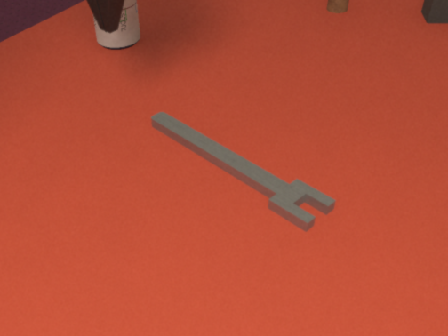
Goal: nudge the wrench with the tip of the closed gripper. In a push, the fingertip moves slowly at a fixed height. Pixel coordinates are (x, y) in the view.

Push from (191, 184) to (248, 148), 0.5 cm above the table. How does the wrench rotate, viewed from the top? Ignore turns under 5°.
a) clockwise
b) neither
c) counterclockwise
a
